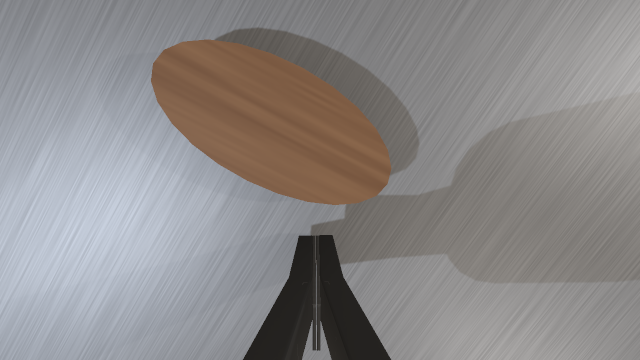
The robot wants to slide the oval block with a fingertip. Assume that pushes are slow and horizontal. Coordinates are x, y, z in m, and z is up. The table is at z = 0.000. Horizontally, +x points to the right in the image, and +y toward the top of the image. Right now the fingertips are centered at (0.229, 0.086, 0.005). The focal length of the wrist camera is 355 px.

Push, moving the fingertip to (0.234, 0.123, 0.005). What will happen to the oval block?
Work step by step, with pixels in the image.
The push goes from (315, 254) to (330, 159).
In the image, it goes mostly up.
The center of mass is at (277, 124).
The push's line passes right of the center of mass.
Pushing up, right of the center of mass, turns it counterclockwise.
Answer: It slides, and turns counterclockwise by about 20° (seen from above).
